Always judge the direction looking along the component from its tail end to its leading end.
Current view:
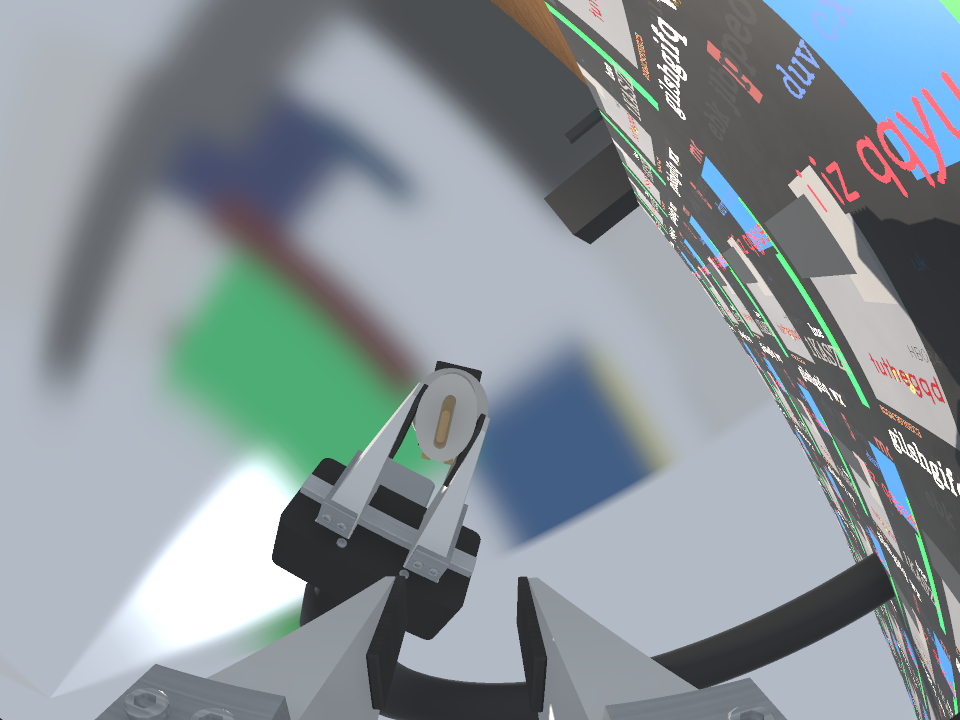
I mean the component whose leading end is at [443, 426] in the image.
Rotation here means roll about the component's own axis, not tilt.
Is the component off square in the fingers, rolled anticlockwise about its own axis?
No
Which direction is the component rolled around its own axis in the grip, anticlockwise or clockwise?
Clockwise
